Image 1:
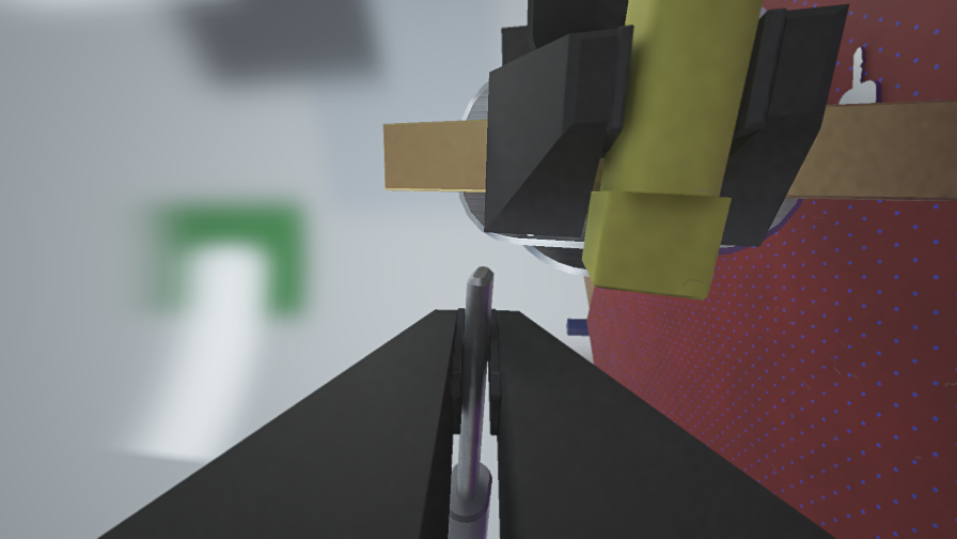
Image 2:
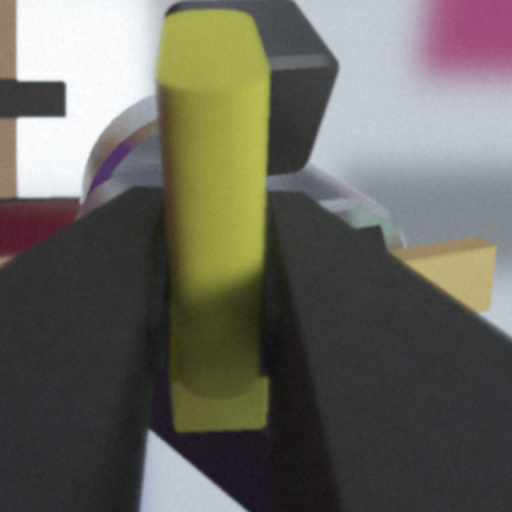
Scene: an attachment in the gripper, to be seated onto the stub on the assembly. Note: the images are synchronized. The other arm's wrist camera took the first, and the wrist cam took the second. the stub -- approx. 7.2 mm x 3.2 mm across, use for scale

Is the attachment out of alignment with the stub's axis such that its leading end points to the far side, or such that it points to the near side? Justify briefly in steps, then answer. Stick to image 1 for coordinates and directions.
If it were straight, the attachment would be seen about 75° from end-on
It's seen about 78° from end-on
Its back end leans 78 - 75 = 3° to the far side, so its leading end points to the near side
So: near side

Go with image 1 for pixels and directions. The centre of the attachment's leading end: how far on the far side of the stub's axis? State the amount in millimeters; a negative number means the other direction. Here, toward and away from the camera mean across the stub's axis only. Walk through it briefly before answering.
Image 1: leading end at (632, 277), stub at (481, 271)
Image 2: leading end at (217, 372), stub at (379, 422)
Let g be the gap along the axis, d the offset away from image 1's camera, and s the offset to the right in image 1
s ≈ 18.2 mm
In image 1 it looks 0.5 mm out along the axis: 0.95 g + 0.3 d - 0.06 s = 0.5
In image 2 it looks -1.2 mm out along the axis: 0.59 g - 0.72 d - 0.36 s = -1.2
Solving: g = 3.2 mm, d = -4.8 mm
So: -4.8

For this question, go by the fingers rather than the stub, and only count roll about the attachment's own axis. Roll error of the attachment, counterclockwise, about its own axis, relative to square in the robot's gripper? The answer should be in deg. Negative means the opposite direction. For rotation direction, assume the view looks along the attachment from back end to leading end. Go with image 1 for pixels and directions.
4

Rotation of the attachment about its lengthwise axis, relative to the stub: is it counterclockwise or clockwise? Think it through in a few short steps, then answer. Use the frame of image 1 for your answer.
Across its leading end, its midline runs from (586, 272) to (681, 282)
Matched to the stub, that would run from (586, 272) to (680, 282)
So it's rolled about 2° clockwise
So: clockwise
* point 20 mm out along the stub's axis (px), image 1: (491, 114)
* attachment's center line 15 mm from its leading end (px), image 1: (658, 133)
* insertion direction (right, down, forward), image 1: [-0.05, 0.95, 0.31]
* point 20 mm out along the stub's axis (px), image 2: (404, 289)
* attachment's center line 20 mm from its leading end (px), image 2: (214, 246)
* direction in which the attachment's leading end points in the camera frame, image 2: [0.02, 0.86, 0.51]
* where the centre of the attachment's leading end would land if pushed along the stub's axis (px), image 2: (218, 389)
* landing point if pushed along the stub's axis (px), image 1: (626, 303)
